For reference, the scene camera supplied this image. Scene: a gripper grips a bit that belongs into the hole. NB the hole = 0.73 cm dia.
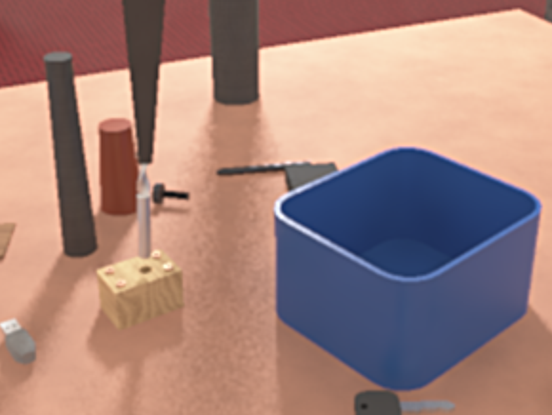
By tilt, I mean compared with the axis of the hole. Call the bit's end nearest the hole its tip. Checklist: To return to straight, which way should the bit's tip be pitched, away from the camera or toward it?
The tip should be pitched 4° away from the camera.

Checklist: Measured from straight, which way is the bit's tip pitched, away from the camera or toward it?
The tip is pitched 4° toward the camera.

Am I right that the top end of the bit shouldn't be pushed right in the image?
Yes
